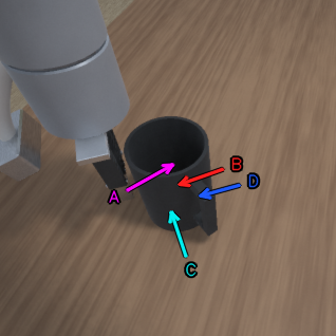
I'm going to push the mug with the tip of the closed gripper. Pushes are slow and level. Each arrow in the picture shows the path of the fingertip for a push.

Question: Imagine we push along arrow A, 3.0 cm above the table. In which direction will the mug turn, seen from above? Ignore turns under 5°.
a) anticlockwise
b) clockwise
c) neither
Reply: b
